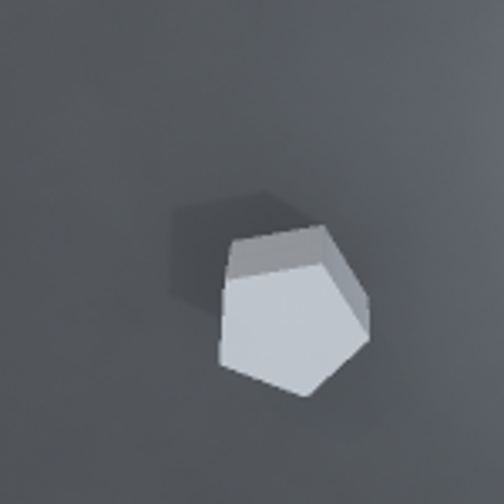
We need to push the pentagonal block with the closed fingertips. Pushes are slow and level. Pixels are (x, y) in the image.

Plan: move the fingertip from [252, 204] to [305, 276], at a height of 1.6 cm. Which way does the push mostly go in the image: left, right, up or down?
down

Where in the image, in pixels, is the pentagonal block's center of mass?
[290, 309]

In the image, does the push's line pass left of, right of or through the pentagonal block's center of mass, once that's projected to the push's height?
Right of it

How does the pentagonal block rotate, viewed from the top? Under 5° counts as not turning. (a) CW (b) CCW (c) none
a
